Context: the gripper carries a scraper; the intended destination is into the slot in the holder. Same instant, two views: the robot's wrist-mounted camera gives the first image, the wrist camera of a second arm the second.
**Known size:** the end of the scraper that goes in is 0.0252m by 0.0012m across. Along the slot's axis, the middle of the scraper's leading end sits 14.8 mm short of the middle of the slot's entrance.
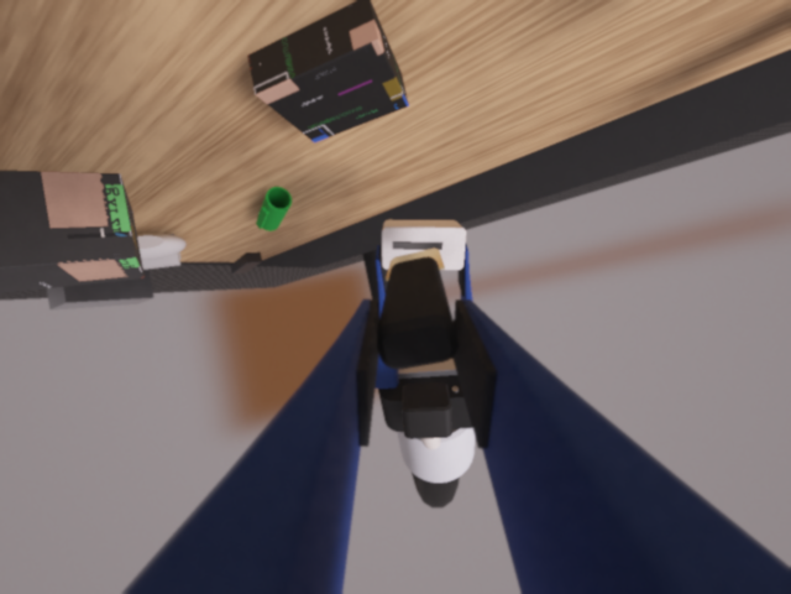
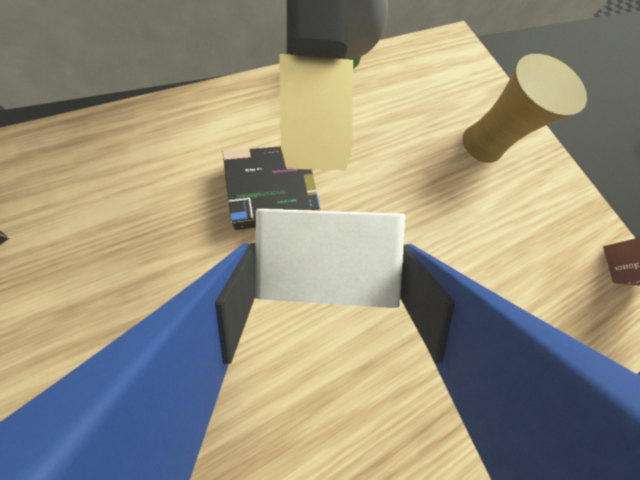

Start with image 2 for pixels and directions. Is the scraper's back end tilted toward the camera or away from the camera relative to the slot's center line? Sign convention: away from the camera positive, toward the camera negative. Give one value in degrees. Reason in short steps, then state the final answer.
Tip at [316, 169]
50 mm back along its center line: [316, 20]
If it were straight, that would be at [322, 20]
The difference has a component of 0.5 px away from the camera
At about 2.11 px/mm, that's 0.5 / 2.11 = 0.2 mm
Its back end leans asin(0.2 / 50) = 0° that way
Final answer: 0
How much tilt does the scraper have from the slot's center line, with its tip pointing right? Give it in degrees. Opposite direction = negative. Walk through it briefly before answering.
Tip at [316, 169]
50 mm back along its center line: [316, 20]
If it were straight, that would be at [322, 20]
The difference has a component of 5.6 px left
At about 2.95 px/mm, that's 5.6 / 2.95 = 1.9 mm
Its back end leans asin(1.9 / 50) = 2° that way, so its tip points right
Final answer: +2
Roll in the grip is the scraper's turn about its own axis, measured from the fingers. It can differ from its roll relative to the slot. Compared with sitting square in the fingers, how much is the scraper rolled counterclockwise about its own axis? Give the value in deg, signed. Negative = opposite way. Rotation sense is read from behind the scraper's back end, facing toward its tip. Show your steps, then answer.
Across its tip, its midline runs from [287, 168] to [345, 170]
Square in the fingers, that would run from [287, 169] to [346, 168]
So it's rolled about 14° counterclockwise
Final answer: +14
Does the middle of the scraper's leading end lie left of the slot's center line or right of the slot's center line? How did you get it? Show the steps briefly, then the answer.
Tip at [316, 169], slot at [321, 212]
Gap along the axis ≈ 14.8 mm
Pushed straight in, it lands at [315, 211]
Its miss has a component of 6.1 px left
Scale that way ≈ 2.81 px/mm
Offset = 6.1 / 2.81 = 2.2 mm
Final answer: Left
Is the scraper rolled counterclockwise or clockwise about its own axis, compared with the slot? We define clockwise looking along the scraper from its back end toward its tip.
Counterclockwise
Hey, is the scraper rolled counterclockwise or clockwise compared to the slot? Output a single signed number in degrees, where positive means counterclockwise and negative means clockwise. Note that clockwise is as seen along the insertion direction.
+14
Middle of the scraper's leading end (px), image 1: [414, 253]
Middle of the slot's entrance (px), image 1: [417, 245]
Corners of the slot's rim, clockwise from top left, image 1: [392, 241], [442, 241], [442, 249], [392, 249]
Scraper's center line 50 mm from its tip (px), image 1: [415, 282]
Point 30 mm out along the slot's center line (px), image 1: [420, 258]
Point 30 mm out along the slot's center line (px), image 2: [324, 125]
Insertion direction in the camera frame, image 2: [-0.04, 1.00, 0.07]
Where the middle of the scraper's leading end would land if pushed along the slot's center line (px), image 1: [413, 246]
